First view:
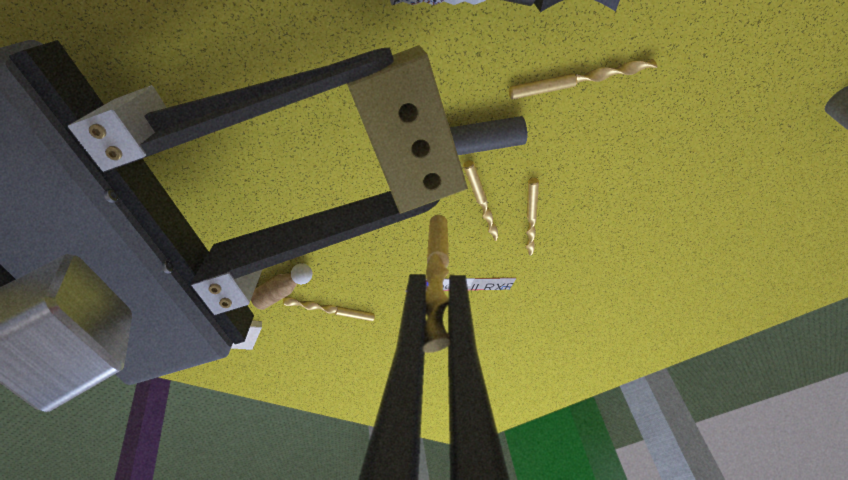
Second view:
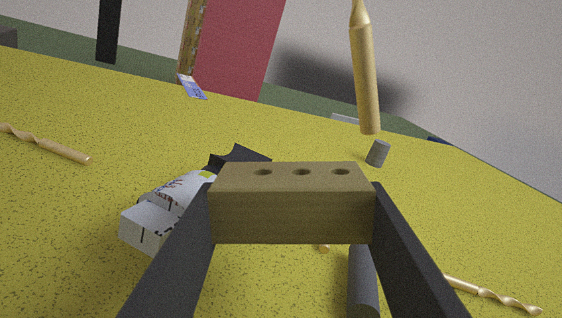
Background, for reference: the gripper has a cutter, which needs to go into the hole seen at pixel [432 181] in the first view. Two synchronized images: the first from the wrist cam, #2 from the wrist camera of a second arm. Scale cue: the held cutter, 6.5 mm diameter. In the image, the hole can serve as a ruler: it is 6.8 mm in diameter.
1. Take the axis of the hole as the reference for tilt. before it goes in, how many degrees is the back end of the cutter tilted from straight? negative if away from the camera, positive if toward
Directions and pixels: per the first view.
+11.4°

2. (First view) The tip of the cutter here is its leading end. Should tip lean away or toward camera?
toward

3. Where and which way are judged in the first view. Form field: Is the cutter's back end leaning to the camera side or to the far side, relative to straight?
The back end leans 11.4° to the camera side.

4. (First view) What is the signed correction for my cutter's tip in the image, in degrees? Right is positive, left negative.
-7.1°

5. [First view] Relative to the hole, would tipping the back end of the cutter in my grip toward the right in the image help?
Yes

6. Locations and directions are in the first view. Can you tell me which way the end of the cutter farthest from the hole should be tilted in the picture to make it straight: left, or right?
Right

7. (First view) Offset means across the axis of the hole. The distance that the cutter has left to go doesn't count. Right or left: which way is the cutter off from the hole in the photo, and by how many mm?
Left, 3.3 mm

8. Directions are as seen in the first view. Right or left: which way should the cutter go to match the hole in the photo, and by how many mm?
Right, 3.3 mm

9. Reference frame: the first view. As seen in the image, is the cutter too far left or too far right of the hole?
Too far left

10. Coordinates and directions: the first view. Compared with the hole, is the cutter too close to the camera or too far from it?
Too far

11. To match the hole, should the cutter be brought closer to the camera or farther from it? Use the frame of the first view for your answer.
Closer

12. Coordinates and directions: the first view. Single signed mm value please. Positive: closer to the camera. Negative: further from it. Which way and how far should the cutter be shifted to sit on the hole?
9.0
